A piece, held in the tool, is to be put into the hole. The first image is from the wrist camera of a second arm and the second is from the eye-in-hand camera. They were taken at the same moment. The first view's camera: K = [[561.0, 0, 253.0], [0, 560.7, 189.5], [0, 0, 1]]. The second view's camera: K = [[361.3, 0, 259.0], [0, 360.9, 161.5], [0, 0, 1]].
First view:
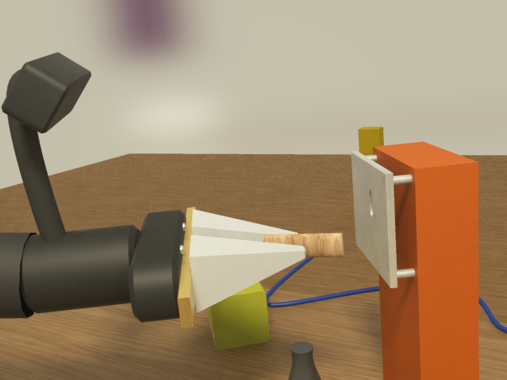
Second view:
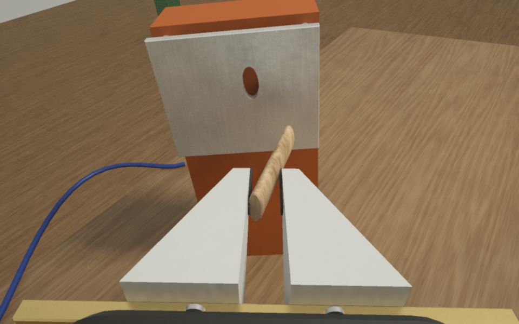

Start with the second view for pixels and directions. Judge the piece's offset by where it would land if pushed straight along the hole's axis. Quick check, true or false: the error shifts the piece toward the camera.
False

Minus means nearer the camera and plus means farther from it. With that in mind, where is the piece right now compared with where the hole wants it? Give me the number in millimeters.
+17.2 mm

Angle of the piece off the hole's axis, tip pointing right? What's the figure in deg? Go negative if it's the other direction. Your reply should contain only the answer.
18

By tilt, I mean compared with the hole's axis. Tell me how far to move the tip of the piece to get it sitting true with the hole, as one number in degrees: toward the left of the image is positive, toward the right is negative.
18°

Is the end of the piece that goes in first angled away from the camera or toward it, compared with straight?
toward

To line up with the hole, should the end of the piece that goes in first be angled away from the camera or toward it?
away

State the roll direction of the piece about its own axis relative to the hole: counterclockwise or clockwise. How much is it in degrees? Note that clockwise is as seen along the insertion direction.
clockwise, 5 deg

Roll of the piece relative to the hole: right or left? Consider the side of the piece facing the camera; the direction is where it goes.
right

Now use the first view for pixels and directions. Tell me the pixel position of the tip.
(343, 245)

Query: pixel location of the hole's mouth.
(371, 203)

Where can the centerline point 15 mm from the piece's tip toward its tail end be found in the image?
(317, 245)

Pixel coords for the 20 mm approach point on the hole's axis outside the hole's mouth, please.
(338, 206)

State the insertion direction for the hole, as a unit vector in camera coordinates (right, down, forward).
[0.99, -0.11, 0.05]

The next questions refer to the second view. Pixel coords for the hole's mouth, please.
(250, 83)

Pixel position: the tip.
(288, 138)

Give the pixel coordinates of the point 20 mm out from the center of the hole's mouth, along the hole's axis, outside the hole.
(248, 103)

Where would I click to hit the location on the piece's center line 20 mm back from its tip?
(275, 164)

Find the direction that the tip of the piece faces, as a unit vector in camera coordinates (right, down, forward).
[0.33, -0.61, 0.72]

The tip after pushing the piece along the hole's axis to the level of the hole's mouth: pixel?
(286, 114)

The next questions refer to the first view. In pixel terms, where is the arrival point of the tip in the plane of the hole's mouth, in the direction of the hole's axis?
(380, 240)

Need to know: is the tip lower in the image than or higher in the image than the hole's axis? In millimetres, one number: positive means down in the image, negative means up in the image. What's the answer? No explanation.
22.7

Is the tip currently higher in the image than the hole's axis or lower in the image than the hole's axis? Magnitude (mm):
lower, 22.7 mm
